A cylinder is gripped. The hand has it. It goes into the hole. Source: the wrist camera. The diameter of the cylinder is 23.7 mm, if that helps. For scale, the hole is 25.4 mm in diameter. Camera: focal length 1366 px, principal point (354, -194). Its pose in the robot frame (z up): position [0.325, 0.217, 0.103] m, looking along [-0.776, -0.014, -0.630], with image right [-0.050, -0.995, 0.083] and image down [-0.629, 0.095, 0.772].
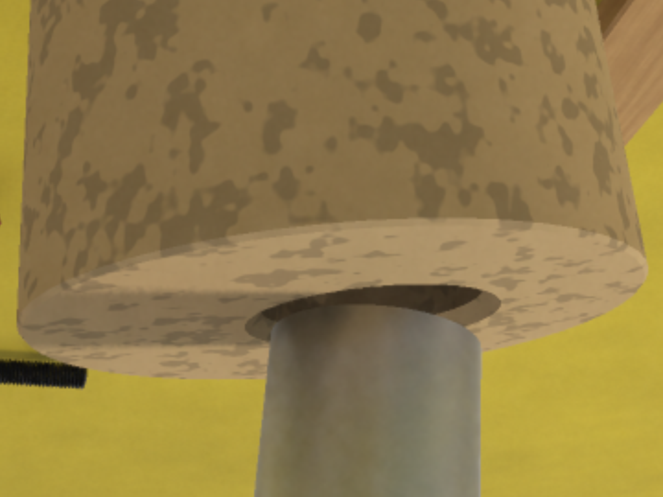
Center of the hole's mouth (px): (373, 317)
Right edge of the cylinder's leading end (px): (481, 348)
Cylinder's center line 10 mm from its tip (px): (370, 437)
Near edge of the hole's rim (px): (370, 290)
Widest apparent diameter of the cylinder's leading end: 210 px
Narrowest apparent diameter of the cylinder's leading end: 71 px
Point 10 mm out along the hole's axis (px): (382, 413)
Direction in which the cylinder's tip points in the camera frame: [0.07, -0.77, 0.64]
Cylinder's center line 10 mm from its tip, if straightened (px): (384, 439)
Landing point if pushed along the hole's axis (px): (373, 319)
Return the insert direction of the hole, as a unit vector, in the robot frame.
[0.11, 0.00, -0.99]
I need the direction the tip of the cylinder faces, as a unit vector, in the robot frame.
[-0.02, -0.15, -0.99]
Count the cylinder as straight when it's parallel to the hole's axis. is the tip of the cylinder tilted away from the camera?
yes
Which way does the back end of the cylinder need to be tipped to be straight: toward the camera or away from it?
The back end needs to be tipped away from the camera.
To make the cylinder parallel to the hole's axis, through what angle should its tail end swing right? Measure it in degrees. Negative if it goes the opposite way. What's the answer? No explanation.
+9
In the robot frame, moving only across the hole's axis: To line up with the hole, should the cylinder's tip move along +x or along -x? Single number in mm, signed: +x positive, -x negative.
+1.3
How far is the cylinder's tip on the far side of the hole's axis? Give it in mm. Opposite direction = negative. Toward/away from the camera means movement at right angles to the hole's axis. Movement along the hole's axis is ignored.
+1.3
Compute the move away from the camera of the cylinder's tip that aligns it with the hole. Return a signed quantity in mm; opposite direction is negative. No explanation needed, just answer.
-1.3
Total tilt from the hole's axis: 11 deg
